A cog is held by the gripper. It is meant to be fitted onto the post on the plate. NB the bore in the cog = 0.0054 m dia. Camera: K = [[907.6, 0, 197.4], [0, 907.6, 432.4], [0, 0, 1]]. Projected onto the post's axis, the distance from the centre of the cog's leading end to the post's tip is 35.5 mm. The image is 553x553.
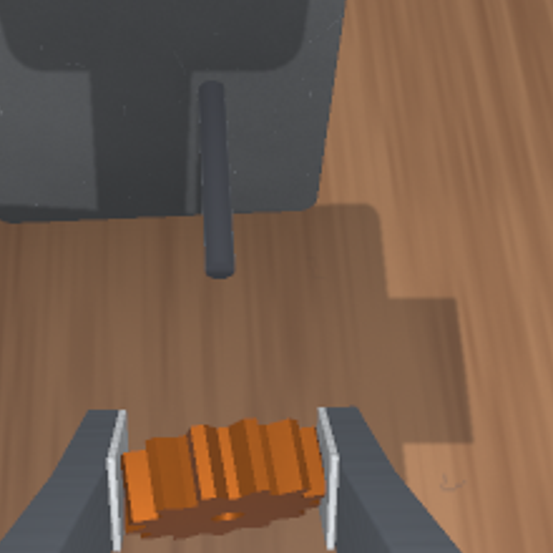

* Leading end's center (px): [216, 451]
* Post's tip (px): [220, 270]
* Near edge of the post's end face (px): [219, 262]
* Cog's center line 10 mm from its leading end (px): [227, 515]
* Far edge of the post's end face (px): [220, 279]
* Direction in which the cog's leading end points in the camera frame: [-0.16, -0.95, 0.28]
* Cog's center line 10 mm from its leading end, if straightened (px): [219, 514]
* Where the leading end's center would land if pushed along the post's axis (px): [208, 253]
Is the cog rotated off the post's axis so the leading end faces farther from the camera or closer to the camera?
Closer
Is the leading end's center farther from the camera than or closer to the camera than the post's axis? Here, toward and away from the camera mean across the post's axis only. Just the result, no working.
Closer
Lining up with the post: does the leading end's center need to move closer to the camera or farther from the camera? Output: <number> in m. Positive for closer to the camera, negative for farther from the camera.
-0.0053
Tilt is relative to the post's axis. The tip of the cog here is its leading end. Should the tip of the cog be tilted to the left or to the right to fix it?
The tip should be tilted to the right.
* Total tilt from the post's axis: 10°
